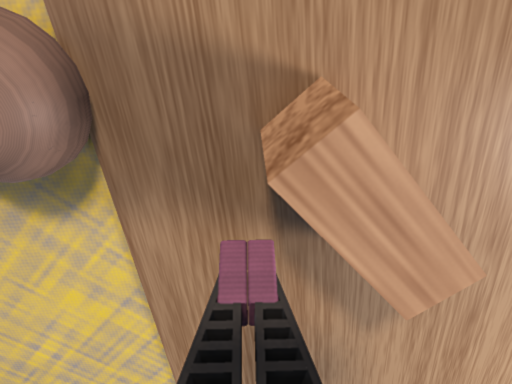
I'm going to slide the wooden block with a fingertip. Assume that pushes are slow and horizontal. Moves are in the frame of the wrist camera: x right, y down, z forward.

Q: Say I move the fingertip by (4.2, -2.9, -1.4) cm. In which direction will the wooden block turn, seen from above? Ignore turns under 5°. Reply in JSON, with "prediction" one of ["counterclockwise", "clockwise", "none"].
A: {"prediction": "clockwise"}

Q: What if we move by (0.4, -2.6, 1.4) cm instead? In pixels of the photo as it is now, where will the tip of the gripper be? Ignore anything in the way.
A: (257, 185)

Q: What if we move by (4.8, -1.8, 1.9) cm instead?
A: (358, 204)

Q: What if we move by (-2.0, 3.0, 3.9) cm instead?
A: (208, 300)

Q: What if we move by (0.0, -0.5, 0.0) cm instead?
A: (247, 239)
